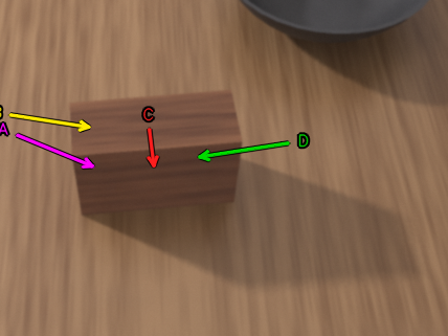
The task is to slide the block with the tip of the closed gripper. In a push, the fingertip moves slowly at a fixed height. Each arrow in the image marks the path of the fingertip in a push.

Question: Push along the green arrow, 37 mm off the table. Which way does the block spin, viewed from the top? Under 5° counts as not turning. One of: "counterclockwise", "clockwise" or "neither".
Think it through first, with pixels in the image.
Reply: The push goes from (288, 143) to (200, 156).
In the image, it goes mostly left.
The center of mass is at (154, 154). Projected to the push's height, it's at (154, 144).
The push's line passes below the center of mass.
Pushing left, below the center of mass, turns it clockwise.
Answer: clockwise
